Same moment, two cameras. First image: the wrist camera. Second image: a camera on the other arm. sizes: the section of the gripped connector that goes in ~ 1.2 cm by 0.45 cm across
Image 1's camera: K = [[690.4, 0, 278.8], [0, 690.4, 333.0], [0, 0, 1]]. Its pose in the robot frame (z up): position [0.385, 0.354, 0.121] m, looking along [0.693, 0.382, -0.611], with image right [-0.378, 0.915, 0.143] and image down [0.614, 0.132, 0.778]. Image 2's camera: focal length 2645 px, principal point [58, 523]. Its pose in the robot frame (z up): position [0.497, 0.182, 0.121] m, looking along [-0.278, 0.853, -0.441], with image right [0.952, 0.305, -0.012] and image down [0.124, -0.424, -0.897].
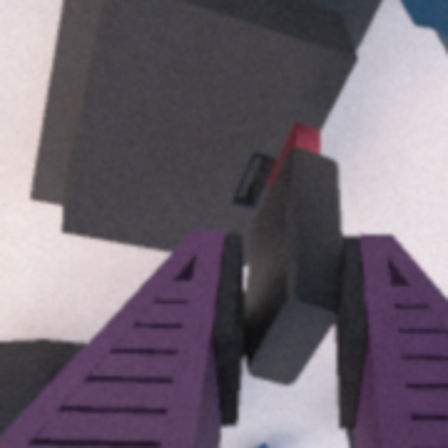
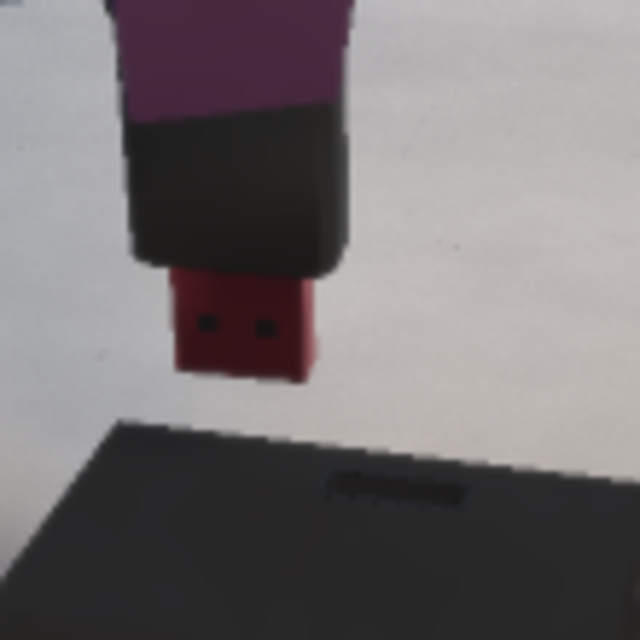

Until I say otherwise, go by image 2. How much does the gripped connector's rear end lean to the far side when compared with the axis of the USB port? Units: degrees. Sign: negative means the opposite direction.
-10
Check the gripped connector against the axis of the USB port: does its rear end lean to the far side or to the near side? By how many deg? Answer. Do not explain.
Near side, 10°
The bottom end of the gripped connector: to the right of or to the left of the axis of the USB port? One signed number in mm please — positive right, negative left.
-13.7
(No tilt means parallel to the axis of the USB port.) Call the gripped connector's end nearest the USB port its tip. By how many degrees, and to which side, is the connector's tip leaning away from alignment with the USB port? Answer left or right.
3 degrees, right
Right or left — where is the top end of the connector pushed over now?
It is pushed over to the left.
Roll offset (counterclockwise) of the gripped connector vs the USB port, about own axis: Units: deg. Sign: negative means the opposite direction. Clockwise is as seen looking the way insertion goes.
1
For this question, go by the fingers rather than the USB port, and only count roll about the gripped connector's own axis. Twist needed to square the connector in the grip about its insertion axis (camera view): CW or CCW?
CCW
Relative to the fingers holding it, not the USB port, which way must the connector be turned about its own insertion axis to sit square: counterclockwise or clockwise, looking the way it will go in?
Counterclockwise
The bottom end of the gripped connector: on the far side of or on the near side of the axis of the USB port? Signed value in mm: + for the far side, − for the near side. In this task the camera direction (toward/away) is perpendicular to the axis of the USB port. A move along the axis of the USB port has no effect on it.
3.2
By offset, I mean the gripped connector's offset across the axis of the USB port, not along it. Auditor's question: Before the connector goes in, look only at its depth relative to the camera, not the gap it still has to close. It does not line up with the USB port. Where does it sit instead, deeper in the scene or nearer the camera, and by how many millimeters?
Deeper in the scene, 3.2 mm
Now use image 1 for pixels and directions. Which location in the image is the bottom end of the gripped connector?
[294, 155]
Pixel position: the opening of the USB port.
[254, 181]
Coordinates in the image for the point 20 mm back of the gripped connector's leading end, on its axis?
[292, 232]
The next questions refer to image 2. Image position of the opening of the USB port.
[395, 489]
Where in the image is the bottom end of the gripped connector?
[246, 366]
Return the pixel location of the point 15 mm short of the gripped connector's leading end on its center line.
[238, 220]
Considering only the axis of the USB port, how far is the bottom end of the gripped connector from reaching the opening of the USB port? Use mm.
10.2 mm
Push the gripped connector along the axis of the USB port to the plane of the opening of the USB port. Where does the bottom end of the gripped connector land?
[243, 468]
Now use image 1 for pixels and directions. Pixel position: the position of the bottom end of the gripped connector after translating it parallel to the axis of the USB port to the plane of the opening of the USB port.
[284, 119]
